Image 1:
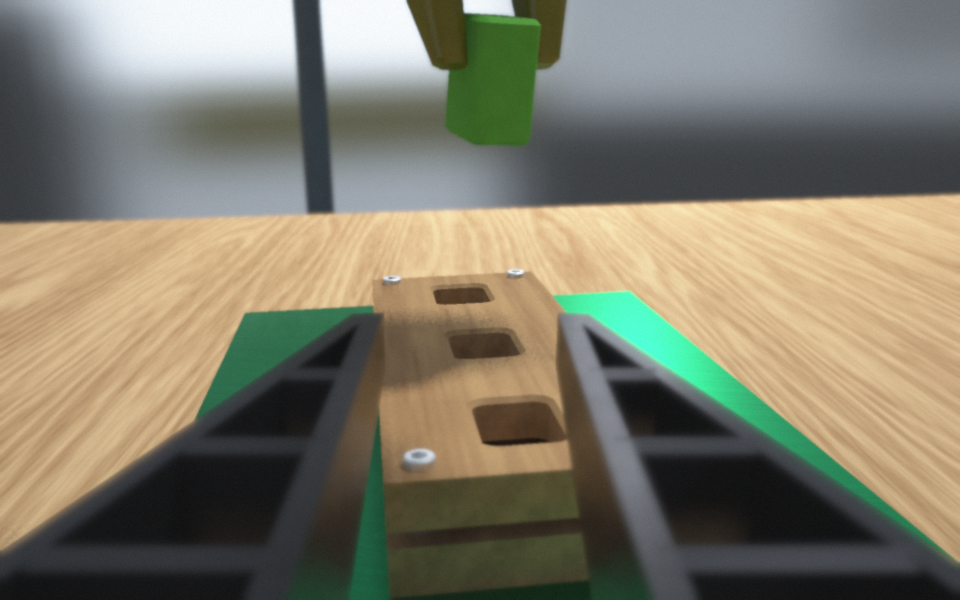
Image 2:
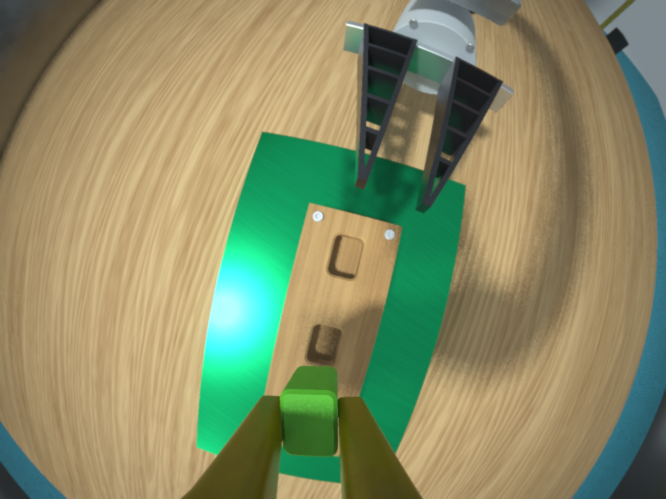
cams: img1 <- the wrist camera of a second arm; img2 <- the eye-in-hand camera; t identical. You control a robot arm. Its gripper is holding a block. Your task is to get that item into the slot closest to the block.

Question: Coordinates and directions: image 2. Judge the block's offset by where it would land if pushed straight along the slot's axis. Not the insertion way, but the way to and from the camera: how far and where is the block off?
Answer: 3.0 mm too far from the camera
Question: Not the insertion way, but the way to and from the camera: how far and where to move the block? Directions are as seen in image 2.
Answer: 3.0 mm closer to the camera
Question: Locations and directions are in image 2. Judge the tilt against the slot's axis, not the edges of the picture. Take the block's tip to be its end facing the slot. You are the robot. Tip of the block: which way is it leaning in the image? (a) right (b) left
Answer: a
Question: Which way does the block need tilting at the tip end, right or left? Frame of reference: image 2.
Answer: Left
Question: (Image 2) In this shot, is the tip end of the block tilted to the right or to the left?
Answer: It's tilted to the right.
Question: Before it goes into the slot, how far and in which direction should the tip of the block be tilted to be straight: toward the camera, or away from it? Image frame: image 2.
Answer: 7° toward the camera
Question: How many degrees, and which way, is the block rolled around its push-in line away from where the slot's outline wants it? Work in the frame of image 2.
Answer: 14° counterclockwise.
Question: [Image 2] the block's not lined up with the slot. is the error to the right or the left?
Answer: to the left
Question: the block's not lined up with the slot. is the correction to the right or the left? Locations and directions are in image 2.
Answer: to the right
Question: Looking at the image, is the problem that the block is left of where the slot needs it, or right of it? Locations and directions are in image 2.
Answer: It's left of it.
